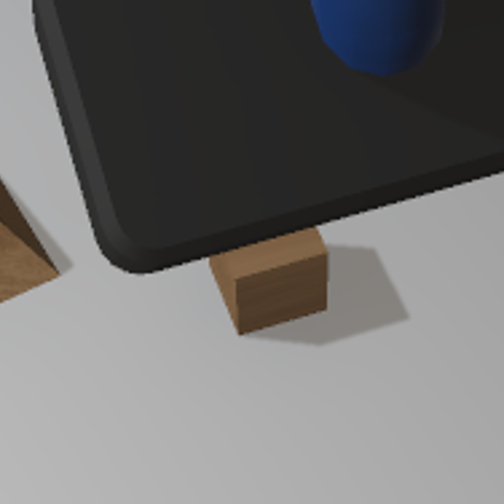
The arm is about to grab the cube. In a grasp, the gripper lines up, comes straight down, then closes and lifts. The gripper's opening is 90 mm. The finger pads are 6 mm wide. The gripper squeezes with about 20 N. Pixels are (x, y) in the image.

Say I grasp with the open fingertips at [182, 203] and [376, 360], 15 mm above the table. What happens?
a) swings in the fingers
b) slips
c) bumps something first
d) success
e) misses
d
